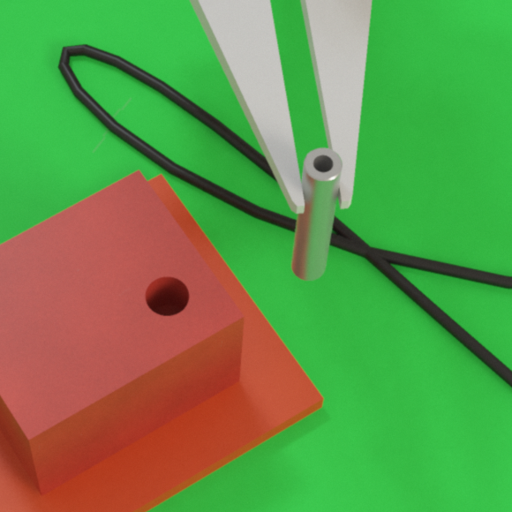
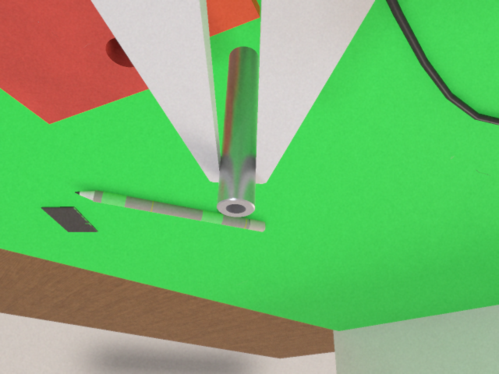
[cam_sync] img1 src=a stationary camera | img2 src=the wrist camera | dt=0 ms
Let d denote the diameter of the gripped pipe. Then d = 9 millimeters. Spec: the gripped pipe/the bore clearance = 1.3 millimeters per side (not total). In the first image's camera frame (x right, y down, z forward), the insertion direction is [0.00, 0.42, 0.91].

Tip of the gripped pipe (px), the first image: (308, 265)
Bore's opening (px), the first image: (167, 296)
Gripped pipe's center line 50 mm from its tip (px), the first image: (322, 165)
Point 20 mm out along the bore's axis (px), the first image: (166, 260)
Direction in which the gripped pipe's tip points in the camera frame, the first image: [0.00, 0.42, 0.91]
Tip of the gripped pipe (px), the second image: (243, 58)
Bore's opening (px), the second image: (124, 52)
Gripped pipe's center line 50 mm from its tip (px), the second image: (236, 205)
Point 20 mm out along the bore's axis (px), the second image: (111, 100)
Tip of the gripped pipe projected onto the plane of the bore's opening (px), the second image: (244, 49)
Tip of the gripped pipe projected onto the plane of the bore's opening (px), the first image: (307, 272)
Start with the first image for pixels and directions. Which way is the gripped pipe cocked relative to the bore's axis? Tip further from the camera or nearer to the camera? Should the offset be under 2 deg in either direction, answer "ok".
ok
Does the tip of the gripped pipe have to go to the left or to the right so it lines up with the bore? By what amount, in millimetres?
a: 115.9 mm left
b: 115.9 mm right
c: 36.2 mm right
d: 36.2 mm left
d
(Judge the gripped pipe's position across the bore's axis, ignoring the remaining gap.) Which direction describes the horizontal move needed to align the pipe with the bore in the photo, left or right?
Left
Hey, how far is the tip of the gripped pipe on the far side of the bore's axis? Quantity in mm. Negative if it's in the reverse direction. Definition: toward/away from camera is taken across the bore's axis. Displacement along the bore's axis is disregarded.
9.5
